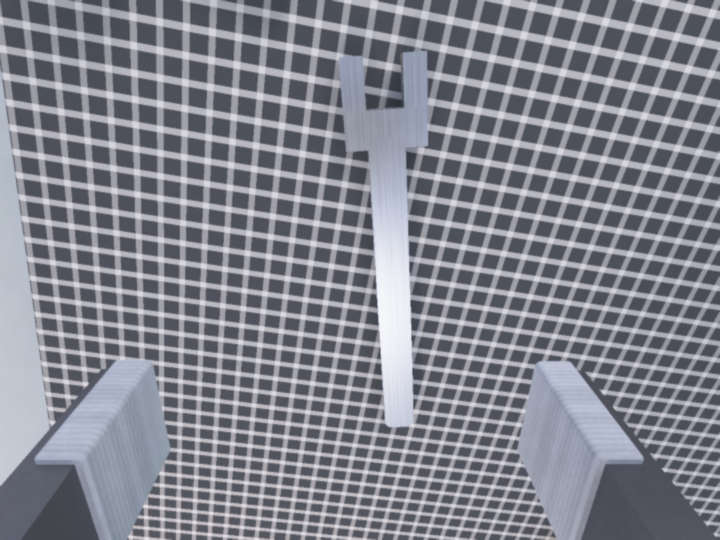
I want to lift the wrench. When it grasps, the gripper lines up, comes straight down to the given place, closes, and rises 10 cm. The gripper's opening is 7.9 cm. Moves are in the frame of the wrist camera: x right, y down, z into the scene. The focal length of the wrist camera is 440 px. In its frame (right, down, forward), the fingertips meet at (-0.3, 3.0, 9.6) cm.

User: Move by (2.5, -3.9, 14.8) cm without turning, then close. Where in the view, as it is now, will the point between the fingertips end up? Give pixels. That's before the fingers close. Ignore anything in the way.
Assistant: (399, 254)

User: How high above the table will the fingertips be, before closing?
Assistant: 0.7 cm

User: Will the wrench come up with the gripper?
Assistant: Yes

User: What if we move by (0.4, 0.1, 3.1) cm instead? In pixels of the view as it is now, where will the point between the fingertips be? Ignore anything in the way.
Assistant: (361, 378)

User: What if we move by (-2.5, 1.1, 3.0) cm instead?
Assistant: (263, 414)
